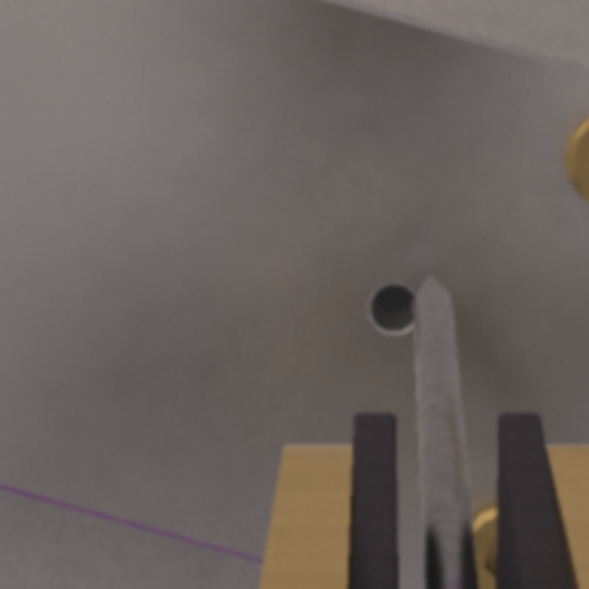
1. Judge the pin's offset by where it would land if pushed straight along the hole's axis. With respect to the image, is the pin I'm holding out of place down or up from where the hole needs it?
up
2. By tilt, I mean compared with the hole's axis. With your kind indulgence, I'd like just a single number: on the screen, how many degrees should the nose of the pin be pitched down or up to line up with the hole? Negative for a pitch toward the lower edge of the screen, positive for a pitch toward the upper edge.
-15°
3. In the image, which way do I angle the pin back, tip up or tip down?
Tip down
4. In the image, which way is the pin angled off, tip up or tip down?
Tip up
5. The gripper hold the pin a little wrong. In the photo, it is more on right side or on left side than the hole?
Right side
